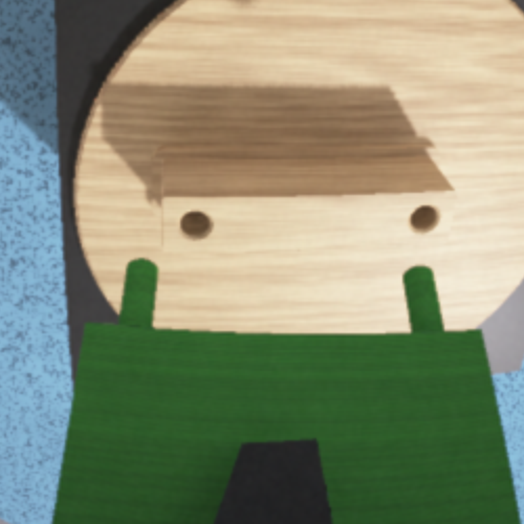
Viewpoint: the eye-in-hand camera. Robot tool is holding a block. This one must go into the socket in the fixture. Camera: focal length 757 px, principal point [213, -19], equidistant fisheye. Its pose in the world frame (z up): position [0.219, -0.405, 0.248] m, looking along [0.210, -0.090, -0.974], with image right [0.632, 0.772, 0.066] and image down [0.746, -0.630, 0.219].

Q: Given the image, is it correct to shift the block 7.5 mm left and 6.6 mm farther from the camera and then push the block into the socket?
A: No. That move goes the wrong way. Tilt the block's tail end 11° right and 16° closer to the camera, pivoting on its leading end. Move the block 7.5 mm right and 6.6 mm farther from the camera. Then slide it straight in.
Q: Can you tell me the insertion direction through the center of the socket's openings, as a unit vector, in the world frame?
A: [0.00, 0.00, -1.00]
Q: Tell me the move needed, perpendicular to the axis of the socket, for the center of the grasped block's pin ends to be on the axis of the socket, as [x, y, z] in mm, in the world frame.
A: [8.9, 4.4, 0.0]
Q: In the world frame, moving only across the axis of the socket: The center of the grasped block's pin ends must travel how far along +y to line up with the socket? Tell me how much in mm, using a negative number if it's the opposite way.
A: 4.4
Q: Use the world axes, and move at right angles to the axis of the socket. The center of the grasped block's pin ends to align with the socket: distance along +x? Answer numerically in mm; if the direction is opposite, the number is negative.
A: 8.9
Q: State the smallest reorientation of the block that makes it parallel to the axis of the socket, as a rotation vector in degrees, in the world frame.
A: [-16, -11, 0]
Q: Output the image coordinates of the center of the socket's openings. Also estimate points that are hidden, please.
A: [313, 223]
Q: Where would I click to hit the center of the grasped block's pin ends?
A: [282, 271]
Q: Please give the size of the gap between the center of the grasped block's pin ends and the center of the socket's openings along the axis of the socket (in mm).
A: 20.9
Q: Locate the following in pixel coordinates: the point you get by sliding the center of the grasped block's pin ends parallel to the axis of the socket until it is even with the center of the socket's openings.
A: [265, 207]
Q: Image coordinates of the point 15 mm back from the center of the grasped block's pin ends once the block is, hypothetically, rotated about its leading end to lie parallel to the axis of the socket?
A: [297, 330]
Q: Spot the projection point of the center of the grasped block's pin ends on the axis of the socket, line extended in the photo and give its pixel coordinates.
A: [336, 288]
